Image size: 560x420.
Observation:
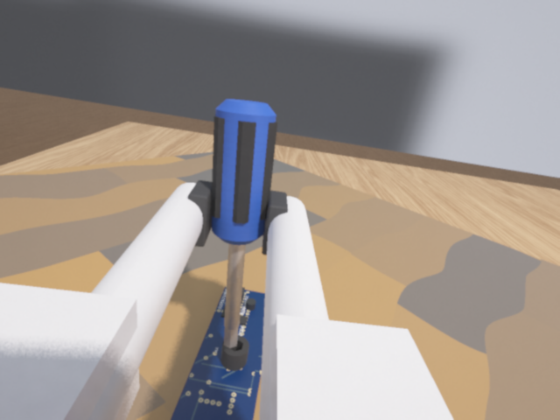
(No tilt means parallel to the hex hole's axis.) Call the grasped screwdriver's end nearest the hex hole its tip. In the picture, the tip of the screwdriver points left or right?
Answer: right

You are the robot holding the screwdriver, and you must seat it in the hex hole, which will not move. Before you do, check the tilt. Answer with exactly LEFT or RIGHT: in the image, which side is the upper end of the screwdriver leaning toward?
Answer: LEFT

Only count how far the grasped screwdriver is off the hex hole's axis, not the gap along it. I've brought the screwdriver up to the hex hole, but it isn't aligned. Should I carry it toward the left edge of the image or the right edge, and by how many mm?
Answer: The right edge, 2.3 mm

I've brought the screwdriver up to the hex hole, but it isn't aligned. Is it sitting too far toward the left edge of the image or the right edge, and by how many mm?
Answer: The left edge, 2.3 mm

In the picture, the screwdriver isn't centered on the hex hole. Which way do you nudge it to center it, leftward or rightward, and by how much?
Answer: Rightward, 2.3 mm

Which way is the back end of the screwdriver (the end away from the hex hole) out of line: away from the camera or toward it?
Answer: Away from the camera

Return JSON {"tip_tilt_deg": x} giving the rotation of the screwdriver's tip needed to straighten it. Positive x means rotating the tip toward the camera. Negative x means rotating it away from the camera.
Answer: {"tip_tilt_deg": -3}

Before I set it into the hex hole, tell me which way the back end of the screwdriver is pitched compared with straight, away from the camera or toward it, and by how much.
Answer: Away from the camera by 3°
